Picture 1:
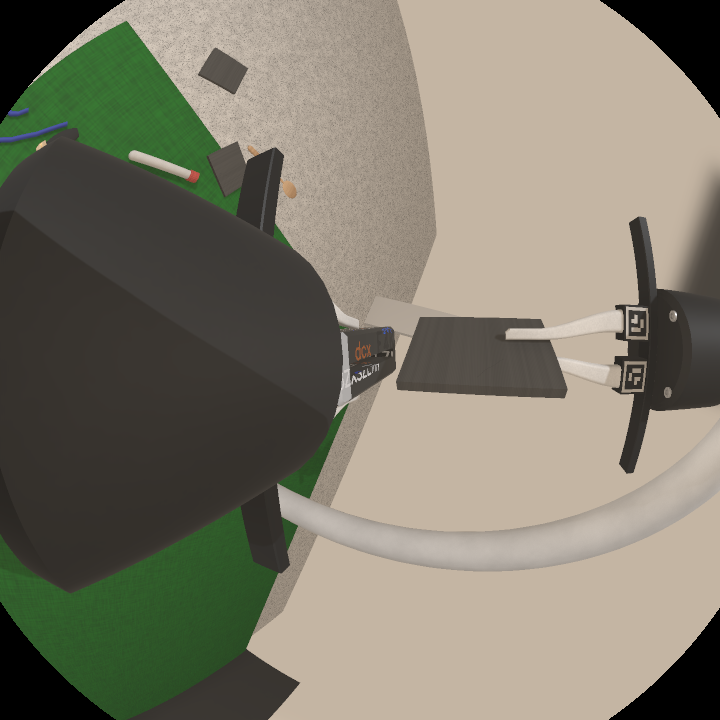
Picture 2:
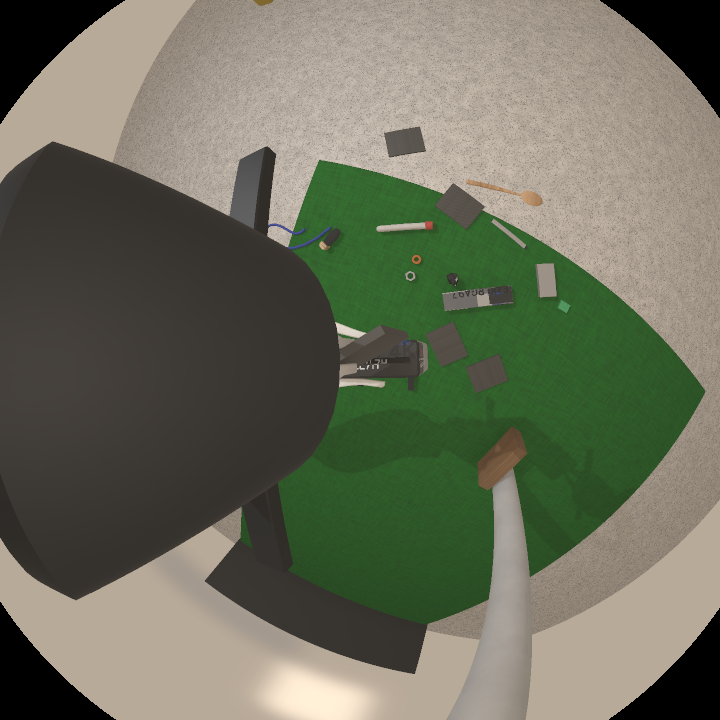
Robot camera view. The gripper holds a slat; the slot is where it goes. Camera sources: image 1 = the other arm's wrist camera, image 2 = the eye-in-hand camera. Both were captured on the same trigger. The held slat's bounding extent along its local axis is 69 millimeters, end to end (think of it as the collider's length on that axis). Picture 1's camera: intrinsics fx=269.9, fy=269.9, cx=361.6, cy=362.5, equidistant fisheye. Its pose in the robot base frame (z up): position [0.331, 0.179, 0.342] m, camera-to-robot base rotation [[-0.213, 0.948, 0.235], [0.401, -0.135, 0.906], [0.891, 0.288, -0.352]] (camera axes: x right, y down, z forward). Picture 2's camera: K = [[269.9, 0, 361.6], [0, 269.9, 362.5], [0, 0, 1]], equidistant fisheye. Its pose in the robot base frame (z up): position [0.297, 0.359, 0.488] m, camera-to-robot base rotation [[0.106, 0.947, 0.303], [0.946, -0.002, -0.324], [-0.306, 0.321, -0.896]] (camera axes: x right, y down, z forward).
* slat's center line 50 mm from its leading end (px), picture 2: (346, 358)

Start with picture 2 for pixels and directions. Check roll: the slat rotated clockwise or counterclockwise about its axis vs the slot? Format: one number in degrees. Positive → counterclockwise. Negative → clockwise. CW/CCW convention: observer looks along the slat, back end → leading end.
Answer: 27

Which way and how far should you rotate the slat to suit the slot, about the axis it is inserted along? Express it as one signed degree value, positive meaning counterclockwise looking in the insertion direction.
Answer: -27°

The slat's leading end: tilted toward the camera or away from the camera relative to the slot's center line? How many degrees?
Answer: 0°
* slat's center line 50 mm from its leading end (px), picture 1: (515, 350)
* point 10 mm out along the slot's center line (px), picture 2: (369, 361)
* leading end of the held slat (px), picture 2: (373, 354)

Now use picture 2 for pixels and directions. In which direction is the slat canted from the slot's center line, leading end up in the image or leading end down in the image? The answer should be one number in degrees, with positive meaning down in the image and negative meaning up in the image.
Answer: -2

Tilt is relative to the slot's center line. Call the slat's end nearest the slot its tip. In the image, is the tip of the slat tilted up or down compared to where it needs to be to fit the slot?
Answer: up
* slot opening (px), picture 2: (373, 361)
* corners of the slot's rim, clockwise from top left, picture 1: (350, 363), (392, 347), (393, 356), (351, 376)

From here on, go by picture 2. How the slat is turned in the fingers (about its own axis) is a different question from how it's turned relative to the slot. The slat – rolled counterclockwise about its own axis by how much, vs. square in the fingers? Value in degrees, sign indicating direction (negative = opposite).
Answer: 27
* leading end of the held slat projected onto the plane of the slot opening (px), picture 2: (379, 354)
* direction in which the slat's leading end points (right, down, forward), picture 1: [-0.92, -0.04, 0.40]
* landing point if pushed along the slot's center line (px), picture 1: (378, 348)
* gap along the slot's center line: 16.3 mm
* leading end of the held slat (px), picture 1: (410, 347)
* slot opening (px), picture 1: (375, 359)

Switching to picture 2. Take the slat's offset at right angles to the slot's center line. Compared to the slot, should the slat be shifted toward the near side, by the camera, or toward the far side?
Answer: Toward the far side, 5.1 mm.

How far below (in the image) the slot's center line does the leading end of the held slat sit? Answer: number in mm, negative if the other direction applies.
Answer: -4.8

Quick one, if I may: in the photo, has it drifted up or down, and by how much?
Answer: Up, 4.8 mm
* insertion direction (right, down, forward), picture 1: [-0.91, -0.01, 0.40]

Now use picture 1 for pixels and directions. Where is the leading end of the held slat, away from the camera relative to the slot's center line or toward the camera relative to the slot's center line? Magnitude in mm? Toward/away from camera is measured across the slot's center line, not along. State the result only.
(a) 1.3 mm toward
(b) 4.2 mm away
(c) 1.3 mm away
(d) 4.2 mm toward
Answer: b

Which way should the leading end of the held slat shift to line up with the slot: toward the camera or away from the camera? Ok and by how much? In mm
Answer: toward, 4.2 mm
